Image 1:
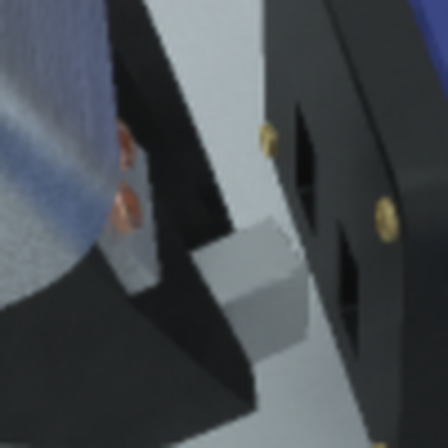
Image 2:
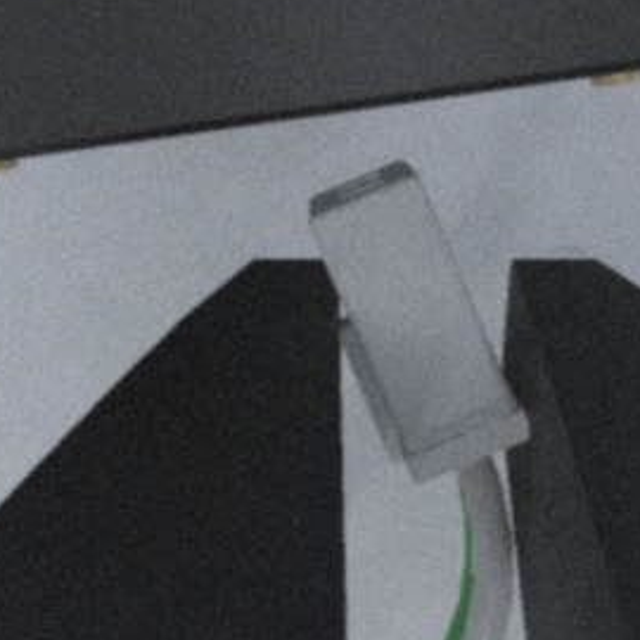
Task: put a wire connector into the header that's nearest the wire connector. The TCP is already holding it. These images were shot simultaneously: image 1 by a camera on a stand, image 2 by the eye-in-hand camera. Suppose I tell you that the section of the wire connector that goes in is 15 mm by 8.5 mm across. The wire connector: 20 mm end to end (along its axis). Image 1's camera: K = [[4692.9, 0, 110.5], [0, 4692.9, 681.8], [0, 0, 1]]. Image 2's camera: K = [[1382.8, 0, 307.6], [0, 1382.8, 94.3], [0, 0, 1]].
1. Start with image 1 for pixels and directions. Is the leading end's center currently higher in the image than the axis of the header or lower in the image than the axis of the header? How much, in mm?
higher, 2.6 mm

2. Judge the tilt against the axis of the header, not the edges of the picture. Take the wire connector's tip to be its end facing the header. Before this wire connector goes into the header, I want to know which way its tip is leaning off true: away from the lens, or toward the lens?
Away from the lens

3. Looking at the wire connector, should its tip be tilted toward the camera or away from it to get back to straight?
toward

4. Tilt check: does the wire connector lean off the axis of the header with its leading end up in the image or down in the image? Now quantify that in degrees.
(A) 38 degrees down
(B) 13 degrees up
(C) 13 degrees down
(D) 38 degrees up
B

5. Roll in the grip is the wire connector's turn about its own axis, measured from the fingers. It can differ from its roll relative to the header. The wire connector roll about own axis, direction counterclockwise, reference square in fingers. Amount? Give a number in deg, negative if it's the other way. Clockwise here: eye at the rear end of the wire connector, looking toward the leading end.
-1

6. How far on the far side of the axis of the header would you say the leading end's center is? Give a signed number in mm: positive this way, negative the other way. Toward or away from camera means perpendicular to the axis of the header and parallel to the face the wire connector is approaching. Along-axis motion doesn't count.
2.6

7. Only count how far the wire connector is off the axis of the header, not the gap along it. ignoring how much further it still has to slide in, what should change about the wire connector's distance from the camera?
make it closer

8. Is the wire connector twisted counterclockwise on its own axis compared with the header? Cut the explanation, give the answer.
no

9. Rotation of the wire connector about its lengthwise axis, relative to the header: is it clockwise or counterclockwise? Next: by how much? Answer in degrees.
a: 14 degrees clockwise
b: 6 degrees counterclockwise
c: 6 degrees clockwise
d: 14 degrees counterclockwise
c
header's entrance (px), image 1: [348, 289]
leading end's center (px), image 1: [289, 278]
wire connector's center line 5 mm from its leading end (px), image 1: [251, 295]
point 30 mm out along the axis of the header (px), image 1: [94, 339]
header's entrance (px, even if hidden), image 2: [395, 100]
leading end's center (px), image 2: [358, 186]
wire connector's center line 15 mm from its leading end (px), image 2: [436, 369]
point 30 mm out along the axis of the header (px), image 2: [453, 499]
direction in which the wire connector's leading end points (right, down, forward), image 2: [-0.39, -0.92, -0.02]
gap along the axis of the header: 6.0 mm
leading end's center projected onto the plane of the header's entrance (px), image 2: [347, 107]
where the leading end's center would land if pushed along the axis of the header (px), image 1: [340, 268]

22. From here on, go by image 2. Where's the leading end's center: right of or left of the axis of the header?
left

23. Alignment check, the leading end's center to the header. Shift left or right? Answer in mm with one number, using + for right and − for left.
3.6
